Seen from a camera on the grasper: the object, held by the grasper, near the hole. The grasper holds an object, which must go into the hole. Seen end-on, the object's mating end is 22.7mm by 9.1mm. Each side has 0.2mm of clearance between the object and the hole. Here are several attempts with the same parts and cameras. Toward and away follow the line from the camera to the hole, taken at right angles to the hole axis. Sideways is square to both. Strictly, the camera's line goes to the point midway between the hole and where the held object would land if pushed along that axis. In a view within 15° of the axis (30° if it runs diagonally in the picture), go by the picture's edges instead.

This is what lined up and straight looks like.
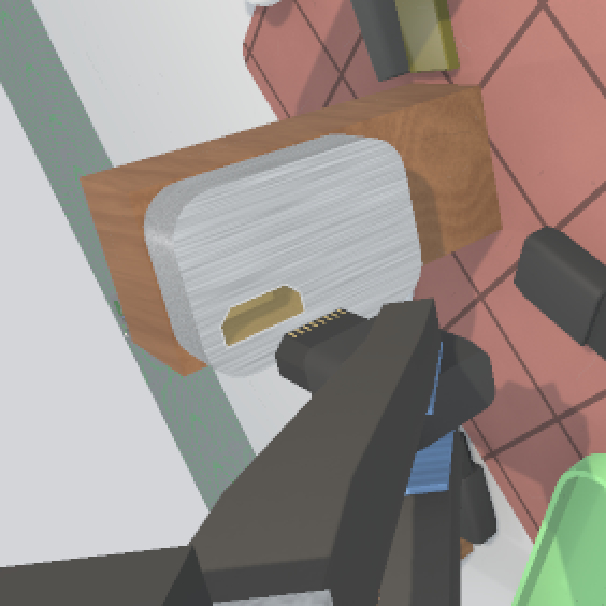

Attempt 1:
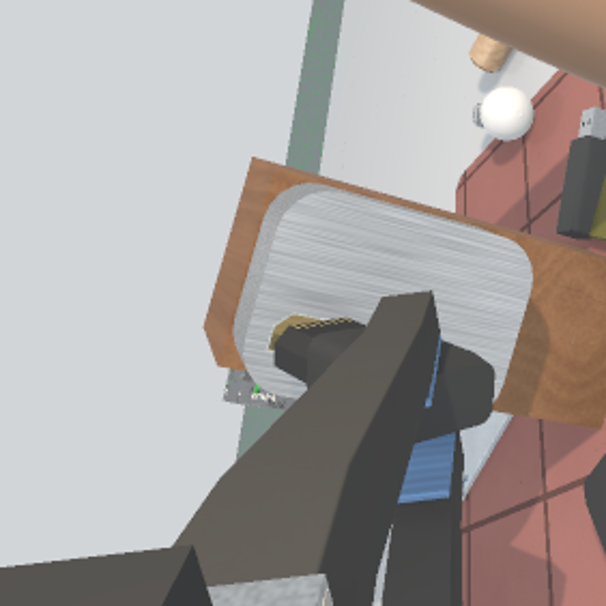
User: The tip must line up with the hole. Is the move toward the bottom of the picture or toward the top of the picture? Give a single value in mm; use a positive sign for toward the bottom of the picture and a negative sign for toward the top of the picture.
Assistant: +1.1

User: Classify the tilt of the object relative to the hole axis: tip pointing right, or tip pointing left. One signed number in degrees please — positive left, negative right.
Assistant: +18.3

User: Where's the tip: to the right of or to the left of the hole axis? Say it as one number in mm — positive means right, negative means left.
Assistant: -1.4

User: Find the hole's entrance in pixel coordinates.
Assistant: (319, 339)

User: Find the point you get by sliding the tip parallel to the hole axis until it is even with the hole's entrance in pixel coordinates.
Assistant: (313, 335)

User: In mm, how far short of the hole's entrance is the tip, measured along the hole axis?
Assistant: 3.7 mm

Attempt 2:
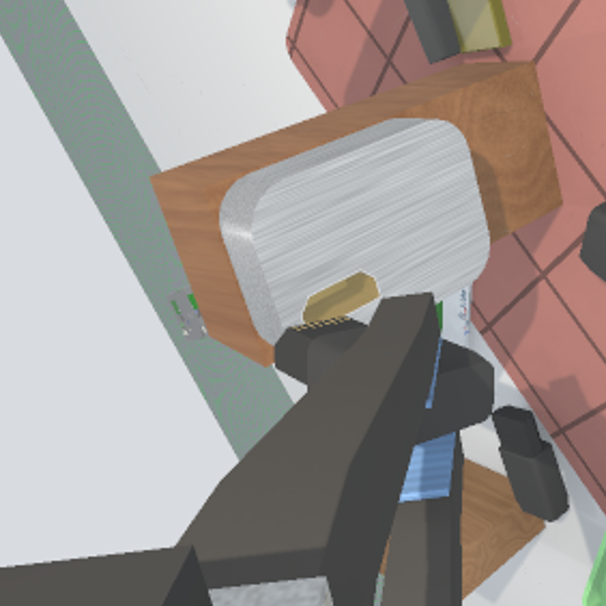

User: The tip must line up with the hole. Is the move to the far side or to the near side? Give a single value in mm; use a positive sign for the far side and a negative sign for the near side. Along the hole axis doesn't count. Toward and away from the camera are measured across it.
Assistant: +11.2

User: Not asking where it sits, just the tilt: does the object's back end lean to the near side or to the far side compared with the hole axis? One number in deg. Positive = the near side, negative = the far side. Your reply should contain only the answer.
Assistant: -2.1

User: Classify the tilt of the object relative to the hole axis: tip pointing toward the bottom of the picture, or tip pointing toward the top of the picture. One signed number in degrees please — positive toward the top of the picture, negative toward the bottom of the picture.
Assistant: +0.6

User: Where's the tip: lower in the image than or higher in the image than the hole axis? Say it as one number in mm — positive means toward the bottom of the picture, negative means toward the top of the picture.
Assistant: +11.4

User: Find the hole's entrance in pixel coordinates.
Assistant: (340, 299)

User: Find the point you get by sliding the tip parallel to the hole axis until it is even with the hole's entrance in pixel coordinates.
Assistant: (288, 326)

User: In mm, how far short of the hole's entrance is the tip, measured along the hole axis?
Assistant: 14.7 mm

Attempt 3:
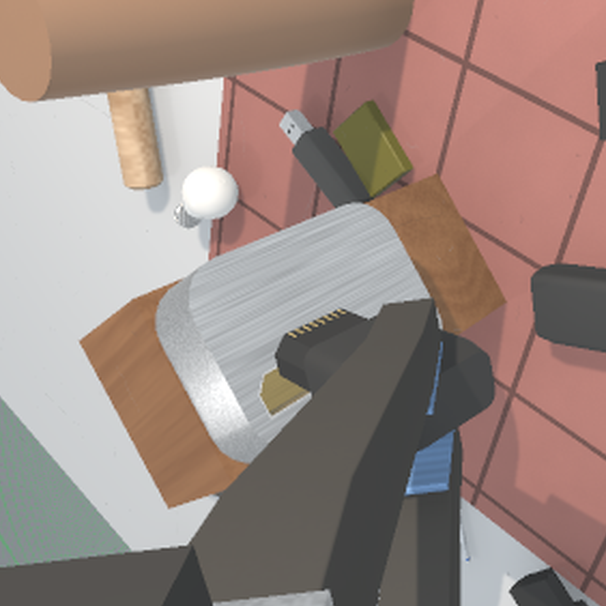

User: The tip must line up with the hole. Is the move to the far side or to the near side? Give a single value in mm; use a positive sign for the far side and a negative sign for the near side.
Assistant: 0.0

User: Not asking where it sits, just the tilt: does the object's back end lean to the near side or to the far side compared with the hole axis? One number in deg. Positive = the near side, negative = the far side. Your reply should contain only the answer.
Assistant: +11.9

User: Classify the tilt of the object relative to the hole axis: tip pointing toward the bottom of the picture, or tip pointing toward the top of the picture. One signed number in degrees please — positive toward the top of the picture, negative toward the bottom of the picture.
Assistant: +27.4

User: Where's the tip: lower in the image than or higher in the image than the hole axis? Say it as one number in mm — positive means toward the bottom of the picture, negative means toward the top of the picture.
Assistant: -6.8

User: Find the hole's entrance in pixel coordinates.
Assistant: (298, 377)

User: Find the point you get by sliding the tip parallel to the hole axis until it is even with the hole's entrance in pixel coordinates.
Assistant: (286, 353)

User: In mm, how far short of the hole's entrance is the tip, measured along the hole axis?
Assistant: 14.1 mm

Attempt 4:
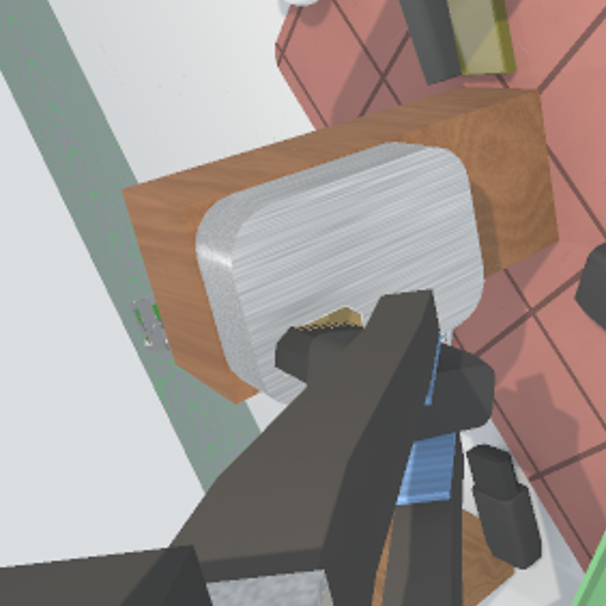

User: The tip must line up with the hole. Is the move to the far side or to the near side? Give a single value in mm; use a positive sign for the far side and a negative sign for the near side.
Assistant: +1.7

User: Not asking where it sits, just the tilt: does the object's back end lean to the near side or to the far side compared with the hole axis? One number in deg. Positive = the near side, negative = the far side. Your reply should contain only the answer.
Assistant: +0.8

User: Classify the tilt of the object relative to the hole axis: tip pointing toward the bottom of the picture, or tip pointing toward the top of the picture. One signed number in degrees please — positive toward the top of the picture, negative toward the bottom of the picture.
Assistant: -0.7

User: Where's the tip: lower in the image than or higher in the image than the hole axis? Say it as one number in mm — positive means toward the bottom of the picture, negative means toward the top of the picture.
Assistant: +1.7

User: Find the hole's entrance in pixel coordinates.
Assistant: (322, 336)

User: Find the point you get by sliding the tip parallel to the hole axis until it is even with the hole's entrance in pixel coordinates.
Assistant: (313, 340)

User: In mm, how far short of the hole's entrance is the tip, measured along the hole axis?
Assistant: 2.0 mm

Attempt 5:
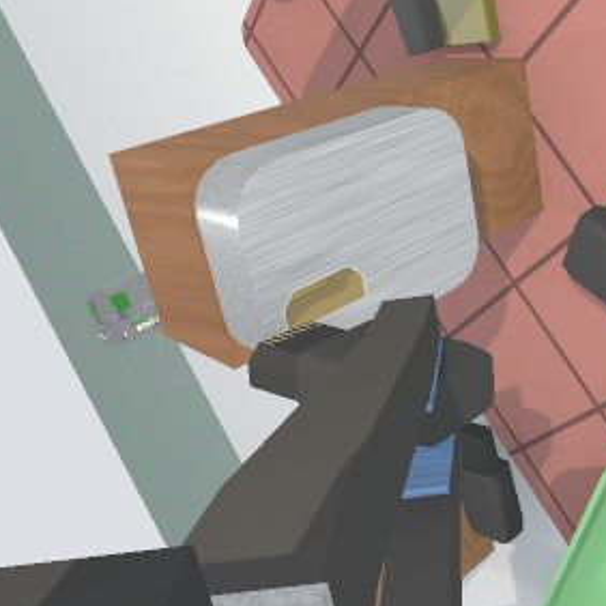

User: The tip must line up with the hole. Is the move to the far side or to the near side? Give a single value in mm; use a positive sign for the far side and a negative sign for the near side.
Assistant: +6.1

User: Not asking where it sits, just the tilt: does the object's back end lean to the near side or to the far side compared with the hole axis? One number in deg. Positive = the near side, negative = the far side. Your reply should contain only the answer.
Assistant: -7.8

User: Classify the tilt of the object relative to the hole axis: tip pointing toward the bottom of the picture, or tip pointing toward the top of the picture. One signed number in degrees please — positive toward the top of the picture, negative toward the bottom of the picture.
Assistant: -4.8

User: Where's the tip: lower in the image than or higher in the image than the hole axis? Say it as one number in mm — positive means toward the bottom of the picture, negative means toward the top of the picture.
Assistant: +14.8

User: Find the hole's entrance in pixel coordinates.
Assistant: (325, 296)

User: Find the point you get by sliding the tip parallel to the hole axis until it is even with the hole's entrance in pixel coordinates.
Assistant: (281, 347)

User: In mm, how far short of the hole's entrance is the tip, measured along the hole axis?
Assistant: 1.9 mm

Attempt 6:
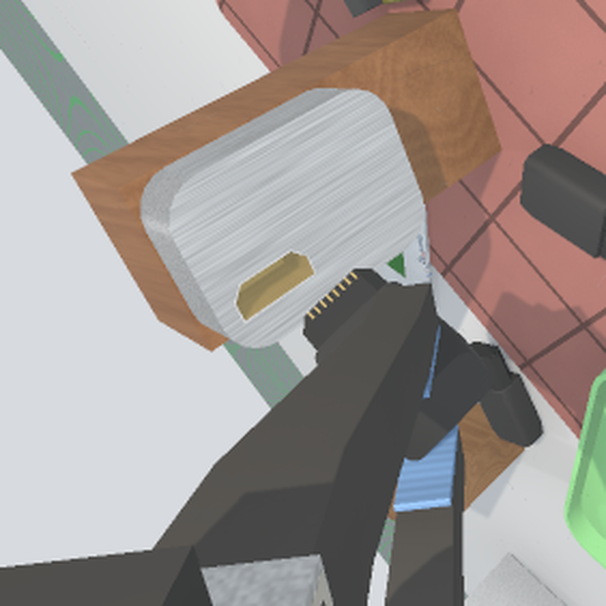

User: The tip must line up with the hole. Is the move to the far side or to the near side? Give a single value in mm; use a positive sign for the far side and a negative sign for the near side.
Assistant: -1.5

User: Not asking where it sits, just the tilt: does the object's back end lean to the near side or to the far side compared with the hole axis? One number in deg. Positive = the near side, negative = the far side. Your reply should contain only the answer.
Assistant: +3.4

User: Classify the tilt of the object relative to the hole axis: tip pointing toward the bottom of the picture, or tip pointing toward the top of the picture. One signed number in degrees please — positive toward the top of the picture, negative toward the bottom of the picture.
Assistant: +13.4

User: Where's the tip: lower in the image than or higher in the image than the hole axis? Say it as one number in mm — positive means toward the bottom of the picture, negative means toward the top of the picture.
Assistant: -1.4

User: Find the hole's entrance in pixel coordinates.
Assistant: (273, 282)

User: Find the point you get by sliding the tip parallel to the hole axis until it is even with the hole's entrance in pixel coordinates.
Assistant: (280, 279)

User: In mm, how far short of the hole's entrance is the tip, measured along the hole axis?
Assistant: 29.6 mm

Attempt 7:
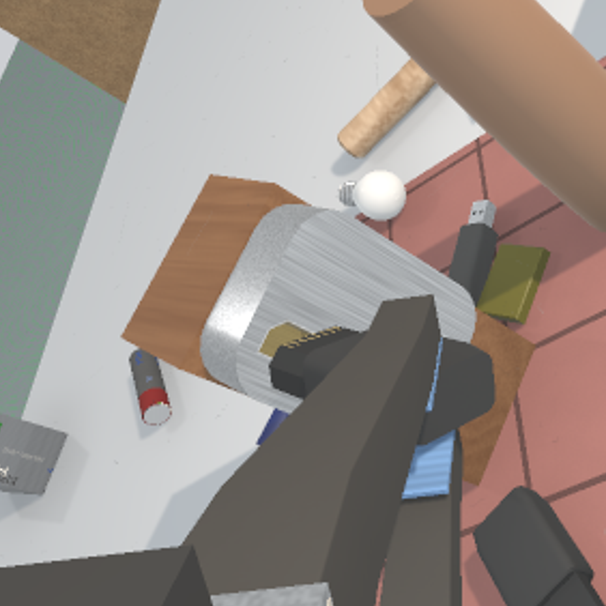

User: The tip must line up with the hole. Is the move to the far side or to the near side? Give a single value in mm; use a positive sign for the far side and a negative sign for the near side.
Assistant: +5.5

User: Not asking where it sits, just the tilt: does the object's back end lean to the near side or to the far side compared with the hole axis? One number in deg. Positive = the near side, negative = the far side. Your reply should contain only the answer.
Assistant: -0.1

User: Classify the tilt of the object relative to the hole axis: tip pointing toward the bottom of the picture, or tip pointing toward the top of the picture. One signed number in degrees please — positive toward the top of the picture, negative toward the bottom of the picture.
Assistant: -2.7

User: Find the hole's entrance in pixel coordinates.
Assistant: (303, 350)

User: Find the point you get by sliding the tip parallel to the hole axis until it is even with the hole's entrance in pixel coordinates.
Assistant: (286, 343)

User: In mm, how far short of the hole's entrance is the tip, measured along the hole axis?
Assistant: 11.2 mm
